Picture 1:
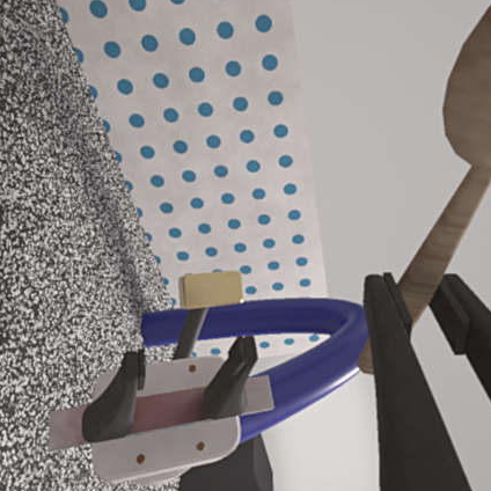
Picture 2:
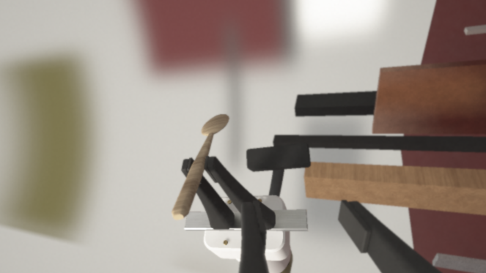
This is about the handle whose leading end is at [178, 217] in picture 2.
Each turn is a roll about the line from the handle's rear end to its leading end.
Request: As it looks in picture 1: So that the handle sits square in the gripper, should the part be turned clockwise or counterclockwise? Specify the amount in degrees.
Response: Counterclockwise, 8°

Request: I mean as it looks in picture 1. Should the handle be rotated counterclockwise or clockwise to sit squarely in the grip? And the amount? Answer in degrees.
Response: Counterclockwise, 8°

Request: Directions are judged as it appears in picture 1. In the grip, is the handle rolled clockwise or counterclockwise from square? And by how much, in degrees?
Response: Clockwise, 8°
